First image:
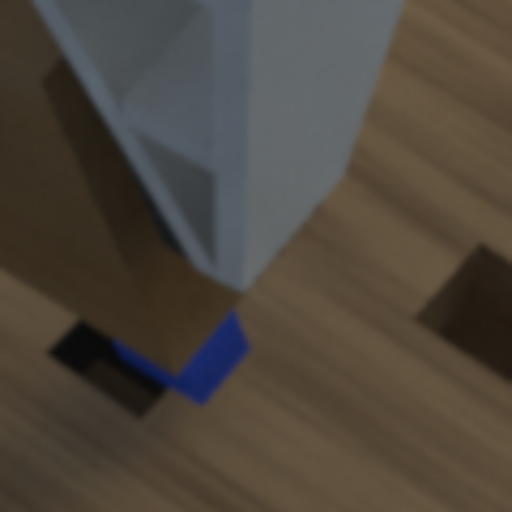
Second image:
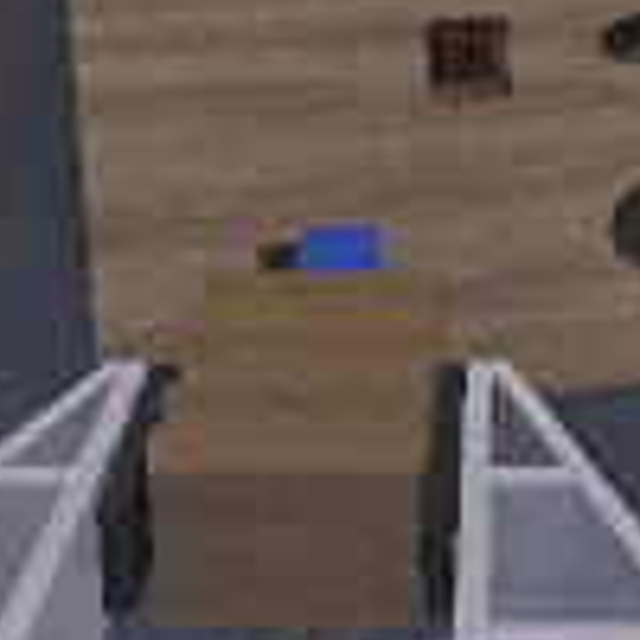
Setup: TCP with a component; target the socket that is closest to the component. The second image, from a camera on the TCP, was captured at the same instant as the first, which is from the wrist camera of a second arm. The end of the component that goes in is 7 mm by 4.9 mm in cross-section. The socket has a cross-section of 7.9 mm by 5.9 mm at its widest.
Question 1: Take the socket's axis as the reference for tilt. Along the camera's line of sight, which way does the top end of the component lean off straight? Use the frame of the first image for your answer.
Toward the camera
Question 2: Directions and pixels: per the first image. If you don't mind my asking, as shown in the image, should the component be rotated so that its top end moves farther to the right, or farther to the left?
Its top end should move 17° farther to the right.
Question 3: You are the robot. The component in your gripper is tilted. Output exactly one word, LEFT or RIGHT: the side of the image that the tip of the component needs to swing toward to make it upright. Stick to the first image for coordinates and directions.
LEFT
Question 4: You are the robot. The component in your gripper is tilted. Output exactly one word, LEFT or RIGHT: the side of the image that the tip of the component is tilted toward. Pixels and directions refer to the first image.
RIGHT
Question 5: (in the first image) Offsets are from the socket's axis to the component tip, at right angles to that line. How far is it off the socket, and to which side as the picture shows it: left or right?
4.3 mm to the right
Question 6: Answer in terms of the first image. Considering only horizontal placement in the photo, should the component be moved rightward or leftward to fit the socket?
It should be moved leftward.
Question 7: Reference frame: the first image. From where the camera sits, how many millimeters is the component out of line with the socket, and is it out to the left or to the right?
4.3 mm, to the right
